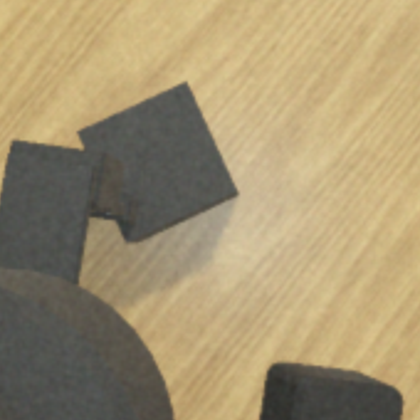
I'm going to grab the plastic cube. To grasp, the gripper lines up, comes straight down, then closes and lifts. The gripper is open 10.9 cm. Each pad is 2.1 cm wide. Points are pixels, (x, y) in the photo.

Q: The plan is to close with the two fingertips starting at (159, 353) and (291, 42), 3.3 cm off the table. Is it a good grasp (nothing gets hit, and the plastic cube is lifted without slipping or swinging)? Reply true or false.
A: false
